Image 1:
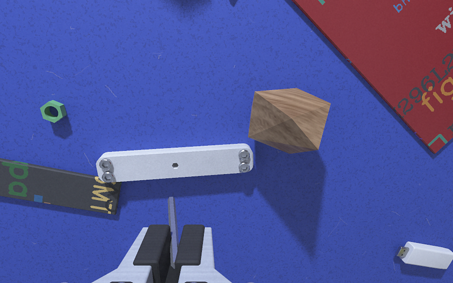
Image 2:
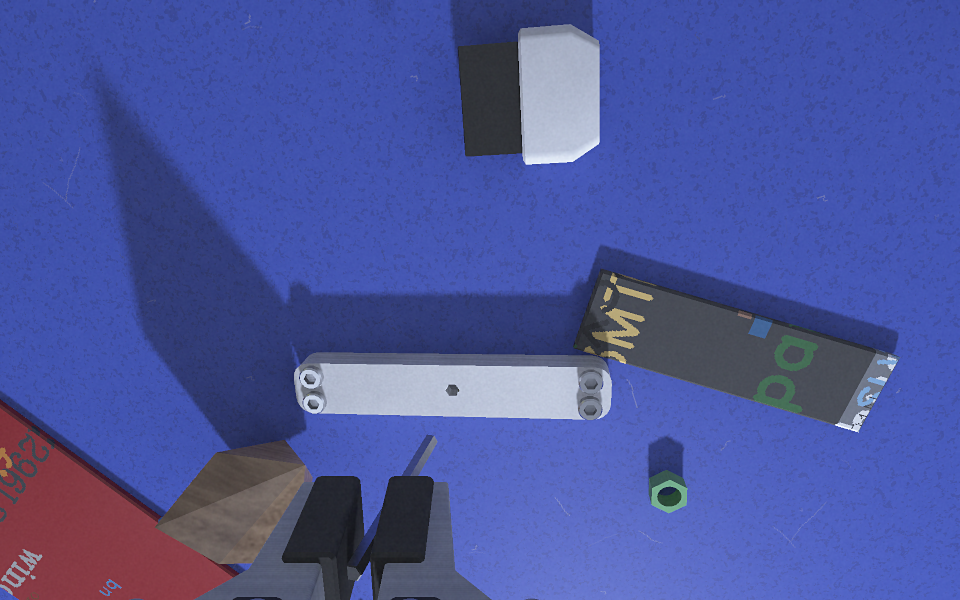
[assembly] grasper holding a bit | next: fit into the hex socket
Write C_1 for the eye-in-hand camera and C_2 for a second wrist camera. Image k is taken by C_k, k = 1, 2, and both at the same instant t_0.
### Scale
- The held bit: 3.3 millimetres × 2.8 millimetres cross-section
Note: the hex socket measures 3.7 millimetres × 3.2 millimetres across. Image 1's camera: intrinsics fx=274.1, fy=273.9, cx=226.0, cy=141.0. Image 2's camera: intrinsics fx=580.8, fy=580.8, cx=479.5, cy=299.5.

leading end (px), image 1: [171, 199]
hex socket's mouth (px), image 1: [175, 165]
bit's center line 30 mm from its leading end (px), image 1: [174, 243]
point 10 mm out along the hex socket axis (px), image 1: [173, 173]
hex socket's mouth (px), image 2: [452, 390]
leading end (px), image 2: [430, 440]
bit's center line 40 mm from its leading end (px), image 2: [353, 571]
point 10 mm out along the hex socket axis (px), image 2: [446, 407]
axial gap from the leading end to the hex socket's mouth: 30.5 mm
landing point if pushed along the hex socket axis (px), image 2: [451, 380]
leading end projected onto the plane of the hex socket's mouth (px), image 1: [176, 170]
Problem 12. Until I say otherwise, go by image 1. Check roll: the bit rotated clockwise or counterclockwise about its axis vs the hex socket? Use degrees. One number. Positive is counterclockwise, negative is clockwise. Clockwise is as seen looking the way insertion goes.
-2
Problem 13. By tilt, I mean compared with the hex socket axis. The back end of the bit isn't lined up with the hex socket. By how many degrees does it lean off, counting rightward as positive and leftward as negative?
+7°
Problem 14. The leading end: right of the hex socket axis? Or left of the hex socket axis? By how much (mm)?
right, 0.9 mm
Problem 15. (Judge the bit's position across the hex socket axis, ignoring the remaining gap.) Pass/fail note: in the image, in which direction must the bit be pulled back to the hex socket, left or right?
Left
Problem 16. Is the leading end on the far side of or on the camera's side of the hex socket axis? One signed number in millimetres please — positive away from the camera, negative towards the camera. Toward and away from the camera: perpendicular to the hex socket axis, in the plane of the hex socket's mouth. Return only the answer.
2.9
